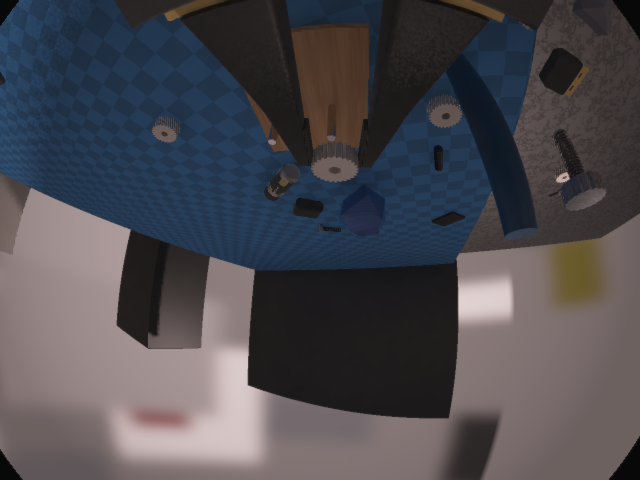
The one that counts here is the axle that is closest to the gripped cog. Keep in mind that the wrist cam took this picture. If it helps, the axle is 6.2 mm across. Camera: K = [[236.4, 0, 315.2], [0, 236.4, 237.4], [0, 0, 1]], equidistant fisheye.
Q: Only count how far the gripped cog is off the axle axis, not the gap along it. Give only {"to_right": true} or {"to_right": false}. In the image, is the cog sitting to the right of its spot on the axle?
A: {"to_right": true}
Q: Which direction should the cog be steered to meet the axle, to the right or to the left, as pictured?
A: It should be steered to the left.
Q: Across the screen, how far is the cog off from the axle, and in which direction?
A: 2.5 mm to the right
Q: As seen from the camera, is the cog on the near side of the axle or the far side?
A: near
